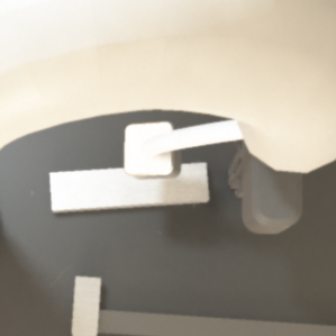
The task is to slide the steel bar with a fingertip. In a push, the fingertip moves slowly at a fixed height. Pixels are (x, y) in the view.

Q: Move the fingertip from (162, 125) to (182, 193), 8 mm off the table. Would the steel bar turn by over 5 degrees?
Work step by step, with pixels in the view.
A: In the view, it goes mostly down.
The center of mass is at (129, 187).
The push's line passes right of the center of mass.
Pushing down, right of the center of mass, turns it clockwise.
Answer: Yes.
